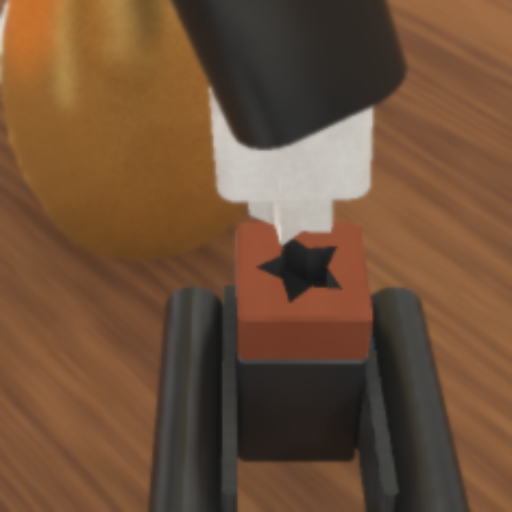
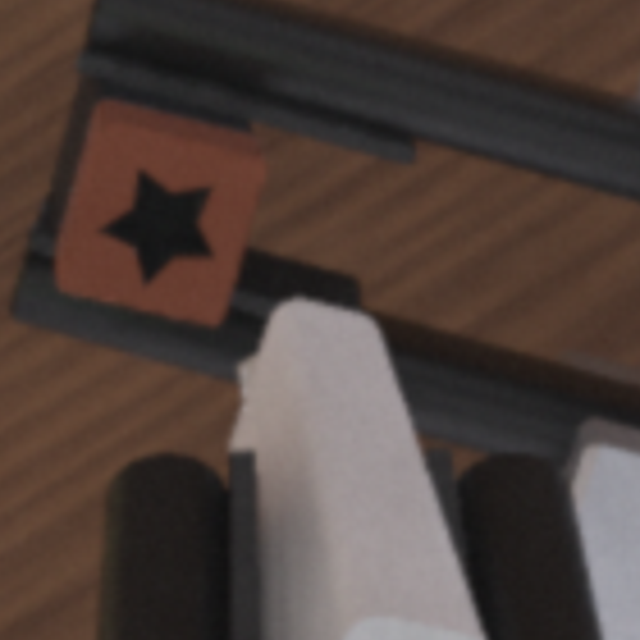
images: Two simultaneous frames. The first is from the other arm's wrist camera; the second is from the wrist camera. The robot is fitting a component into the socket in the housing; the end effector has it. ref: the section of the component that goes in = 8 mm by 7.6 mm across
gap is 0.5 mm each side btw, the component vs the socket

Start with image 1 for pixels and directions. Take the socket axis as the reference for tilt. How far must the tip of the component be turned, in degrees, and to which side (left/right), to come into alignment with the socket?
3 degrees, left
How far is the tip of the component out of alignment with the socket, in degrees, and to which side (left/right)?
3 degrees, right
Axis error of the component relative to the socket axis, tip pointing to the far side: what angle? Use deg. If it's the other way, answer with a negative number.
-1
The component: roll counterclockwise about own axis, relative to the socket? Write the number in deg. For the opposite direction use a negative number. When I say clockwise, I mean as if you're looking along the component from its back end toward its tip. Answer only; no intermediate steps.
-1
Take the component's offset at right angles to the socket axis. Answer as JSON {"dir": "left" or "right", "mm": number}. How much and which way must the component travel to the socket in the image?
{"dir": "right", "mm": 1}
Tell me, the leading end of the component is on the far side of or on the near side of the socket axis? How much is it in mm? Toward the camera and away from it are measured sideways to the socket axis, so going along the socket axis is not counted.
Near side, 9 mm
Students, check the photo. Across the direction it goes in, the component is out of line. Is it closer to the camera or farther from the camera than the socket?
Closer
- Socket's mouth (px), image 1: [302, 267]
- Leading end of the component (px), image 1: [293, 214]
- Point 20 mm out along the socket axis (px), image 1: [309, 134]
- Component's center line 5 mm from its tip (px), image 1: [292, 176]
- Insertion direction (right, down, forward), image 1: [0.00, 0.83, 0.56]
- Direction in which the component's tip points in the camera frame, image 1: [0.05, 0.83, 0.55]
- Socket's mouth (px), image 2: [162, 226]
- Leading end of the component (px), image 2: [295, 361]
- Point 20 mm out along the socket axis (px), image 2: [181, 315]
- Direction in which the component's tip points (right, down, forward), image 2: [-0.08, -0.19, 0.98]
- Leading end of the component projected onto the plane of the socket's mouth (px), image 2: [266, 275]
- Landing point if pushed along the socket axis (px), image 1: [287, 337]
